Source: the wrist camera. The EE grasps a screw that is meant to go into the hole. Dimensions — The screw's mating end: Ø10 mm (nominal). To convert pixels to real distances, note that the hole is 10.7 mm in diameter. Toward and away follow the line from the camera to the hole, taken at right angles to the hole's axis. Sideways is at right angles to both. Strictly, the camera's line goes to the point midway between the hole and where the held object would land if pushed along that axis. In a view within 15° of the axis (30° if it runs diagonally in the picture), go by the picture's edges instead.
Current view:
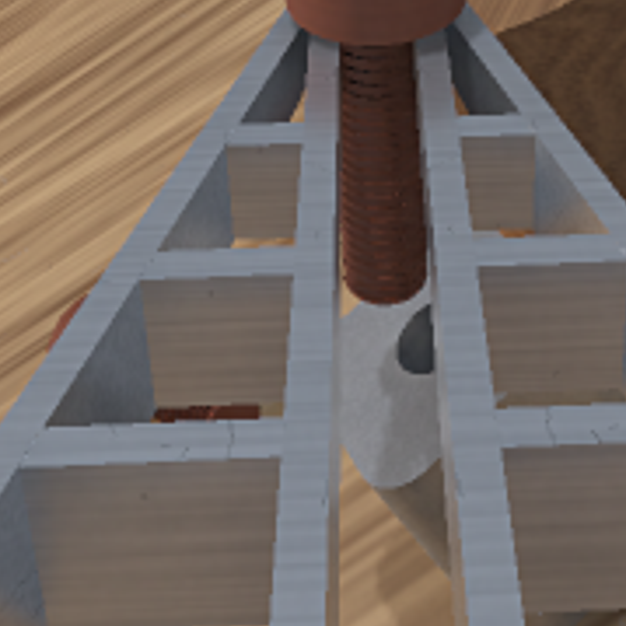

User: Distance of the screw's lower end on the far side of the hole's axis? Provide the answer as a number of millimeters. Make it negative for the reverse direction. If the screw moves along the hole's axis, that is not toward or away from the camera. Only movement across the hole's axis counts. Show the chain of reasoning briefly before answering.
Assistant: Tip at [385, 276], hole at [434, 335]
Gap along the axis ≈ 11.6 mm
Pushed straight in, it lands at [434, 341]
Its miss has a component of 4.4 px nearer to the camera
Scale that way ≈ 5.68 px/mm
Offset = 4.4 / 5.68 = 0.8 mm
Final answer: -0.8

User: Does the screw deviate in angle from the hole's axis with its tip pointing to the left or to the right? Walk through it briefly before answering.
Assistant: Tip at [385, 276]
30 mm back along its center line: [378, 57]
If it were straight, that would be at [245, 93]
The difference has a component of 126.0 px to the right
At about 9.46 px/mm, that's 126.0 / 9.46 = 13.3 mm
Its back end leans asin(13.3 / 30) = 26° that way, so its tip points to the left
Final answer: Left
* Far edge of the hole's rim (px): [417, 312]
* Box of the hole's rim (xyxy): [396, 297, 474, 374]
